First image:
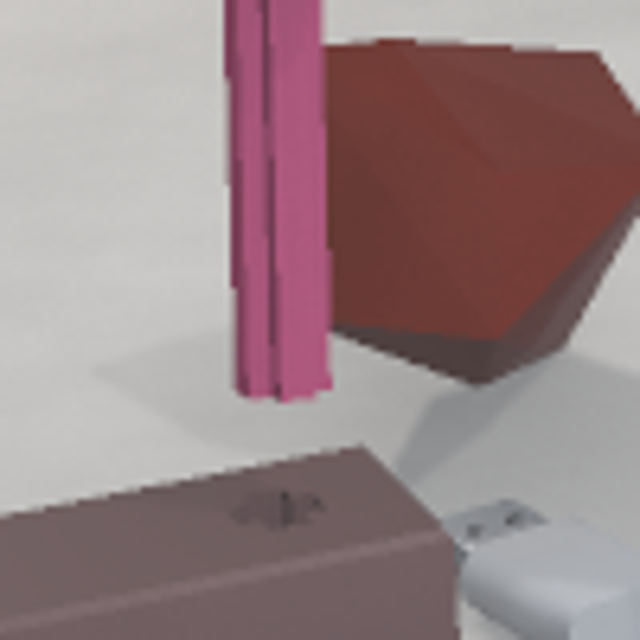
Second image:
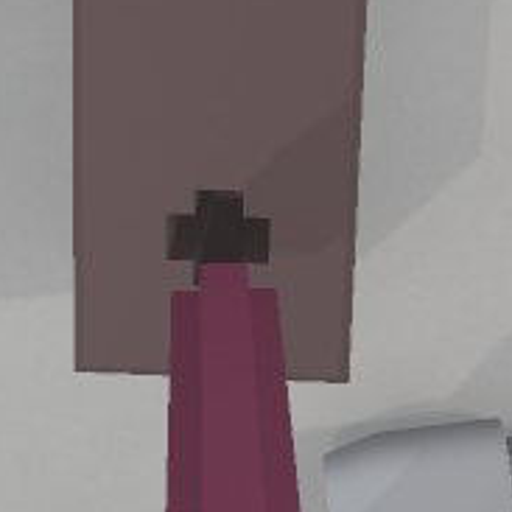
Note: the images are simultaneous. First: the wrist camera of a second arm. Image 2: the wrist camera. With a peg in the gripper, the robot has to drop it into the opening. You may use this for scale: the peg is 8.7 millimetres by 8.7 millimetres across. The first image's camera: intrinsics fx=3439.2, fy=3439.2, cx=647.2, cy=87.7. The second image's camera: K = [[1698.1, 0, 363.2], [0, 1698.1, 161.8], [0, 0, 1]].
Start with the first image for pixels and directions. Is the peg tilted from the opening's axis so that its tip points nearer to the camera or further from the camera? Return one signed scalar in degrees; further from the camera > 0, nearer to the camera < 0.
-6
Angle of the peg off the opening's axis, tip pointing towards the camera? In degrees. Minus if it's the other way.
6
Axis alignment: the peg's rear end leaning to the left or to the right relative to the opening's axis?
Right
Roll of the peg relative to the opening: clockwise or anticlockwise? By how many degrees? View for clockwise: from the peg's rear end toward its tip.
3° anticlockwise
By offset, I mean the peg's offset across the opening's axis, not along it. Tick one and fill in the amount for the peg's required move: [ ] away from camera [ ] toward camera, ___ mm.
Toward camera, 2.1 mm
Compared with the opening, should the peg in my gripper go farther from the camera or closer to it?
It should go closer to the camera.
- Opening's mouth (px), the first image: (276, 508)
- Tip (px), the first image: (283, 390)
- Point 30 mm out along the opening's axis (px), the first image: (257, 225)
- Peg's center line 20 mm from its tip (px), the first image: (277, 193)
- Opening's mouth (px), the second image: (218, 239)
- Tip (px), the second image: (224, 310)
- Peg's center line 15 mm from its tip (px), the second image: (228, 398)
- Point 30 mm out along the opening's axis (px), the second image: (184, 378)
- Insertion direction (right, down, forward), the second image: [0.00, -0.30, 0.96]
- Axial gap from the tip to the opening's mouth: 11.8 mm
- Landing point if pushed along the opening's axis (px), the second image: (235, 261)
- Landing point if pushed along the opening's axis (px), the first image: (290, 499)
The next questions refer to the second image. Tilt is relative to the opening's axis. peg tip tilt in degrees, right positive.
-6
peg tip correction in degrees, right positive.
6
